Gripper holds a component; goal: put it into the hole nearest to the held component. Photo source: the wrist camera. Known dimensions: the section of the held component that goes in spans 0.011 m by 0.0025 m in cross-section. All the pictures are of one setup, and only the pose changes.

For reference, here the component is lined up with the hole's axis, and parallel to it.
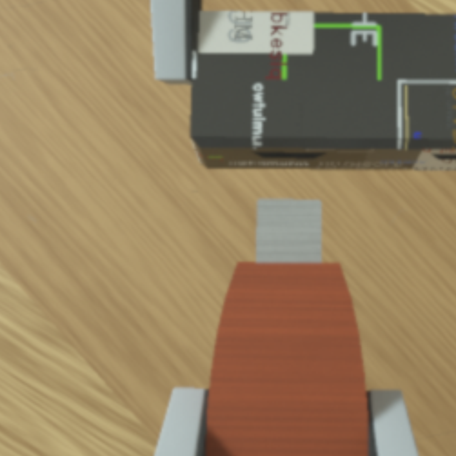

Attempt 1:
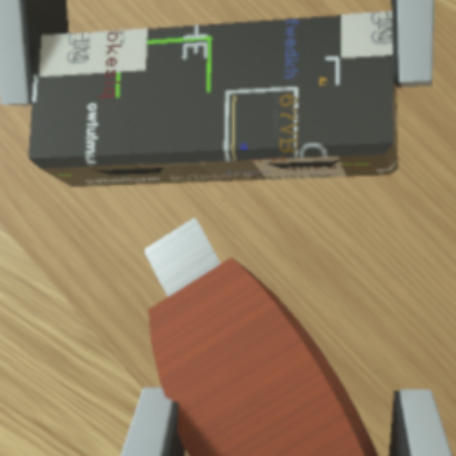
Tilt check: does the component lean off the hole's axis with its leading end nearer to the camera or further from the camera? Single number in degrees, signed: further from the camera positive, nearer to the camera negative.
16.7
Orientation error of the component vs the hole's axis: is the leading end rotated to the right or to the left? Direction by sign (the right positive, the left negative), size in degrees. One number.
-26.7
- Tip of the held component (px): (172, 235)
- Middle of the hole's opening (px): (131, 171)
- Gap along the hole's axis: 10.5 mm

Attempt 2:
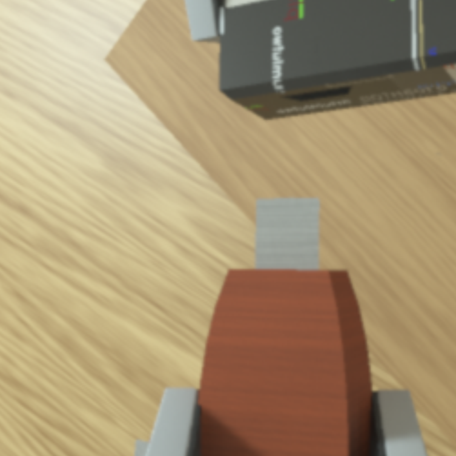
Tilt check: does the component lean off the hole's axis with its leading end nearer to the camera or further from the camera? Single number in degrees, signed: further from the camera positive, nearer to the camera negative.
-7.1
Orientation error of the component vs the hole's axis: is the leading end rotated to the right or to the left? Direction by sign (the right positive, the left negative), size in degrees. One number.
0.1
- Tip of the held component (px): (289, 198)
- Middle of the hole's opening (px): (319, 94)
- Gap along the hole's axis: 18.5 mm

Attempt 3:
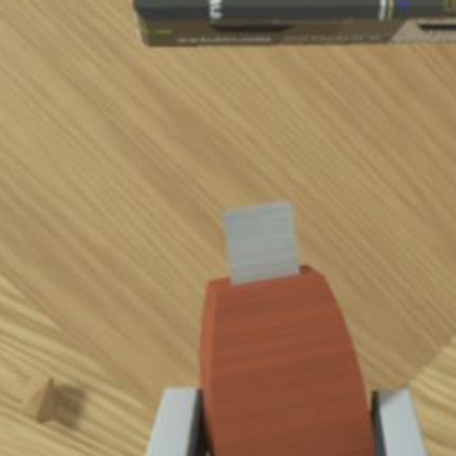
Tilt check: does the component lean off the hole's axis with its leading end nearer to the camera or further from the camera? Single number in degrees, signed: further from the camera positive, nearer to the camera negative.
-11.0
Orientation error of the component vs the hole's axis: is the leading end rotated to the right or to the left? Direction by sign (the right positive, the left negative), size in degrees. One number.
-4.7
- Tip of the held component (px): (255, 205)
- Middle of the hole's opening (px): (251, 28)
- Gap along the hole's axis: 25.3 mm
